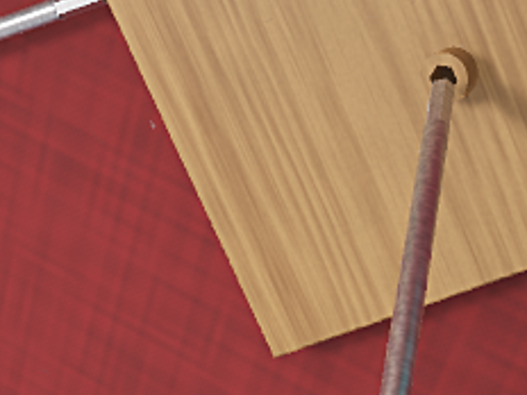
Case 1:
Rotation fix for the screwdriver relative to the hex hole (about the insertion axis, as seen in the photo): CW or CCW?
CW

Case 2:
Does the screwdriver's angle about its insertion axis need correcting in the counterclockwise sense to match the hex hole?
No.

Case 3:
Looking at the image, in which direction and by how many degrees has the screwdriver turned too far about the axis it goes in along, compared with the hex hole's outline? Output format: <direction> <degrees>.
counterclockwise 14

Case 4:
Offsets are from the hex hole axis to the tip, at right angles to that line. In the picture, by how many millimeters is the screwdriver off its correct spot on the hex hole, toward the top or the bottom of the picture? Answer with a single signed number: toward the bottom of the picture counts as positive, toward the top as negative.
+1 mm

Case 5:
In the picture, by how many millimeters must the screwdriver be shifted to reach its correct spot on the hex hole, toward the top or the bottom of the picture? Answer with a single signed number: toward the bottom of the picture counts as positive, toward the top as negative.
-1 mm

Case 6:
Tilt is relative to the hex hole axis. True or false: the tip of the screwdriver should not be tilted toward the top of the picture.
True

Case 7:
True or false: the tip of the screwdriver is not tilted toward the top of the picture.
False

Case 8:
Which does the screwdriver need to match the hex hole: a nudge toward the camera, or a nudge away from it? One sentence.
It needs a nudge away from the camera.

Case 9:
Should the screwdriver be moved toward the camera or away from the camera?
away from the camera

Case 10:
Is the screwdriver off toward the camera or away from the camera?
toward the camera
